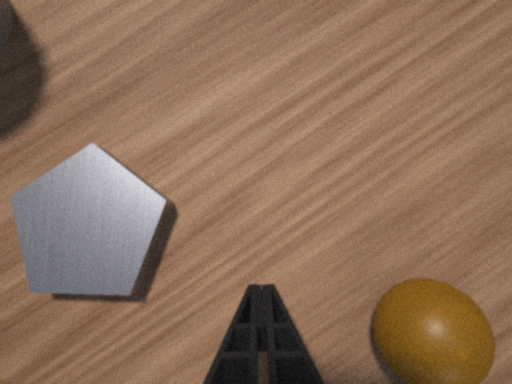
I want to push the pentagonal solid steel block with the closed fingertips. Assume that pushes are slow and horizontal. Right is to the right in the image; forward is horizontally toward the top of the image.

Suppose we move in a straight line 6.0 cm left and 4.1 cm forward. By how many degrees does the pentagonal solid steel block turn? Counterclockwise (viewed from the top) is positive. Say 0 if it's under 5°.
14

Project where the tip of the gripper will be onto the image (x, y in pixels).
(145, 215)

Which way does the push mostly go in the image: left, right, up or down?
left

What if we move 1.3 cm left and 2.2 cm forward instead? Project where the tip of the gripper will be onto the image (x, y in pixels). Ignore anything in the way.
(236, 252)
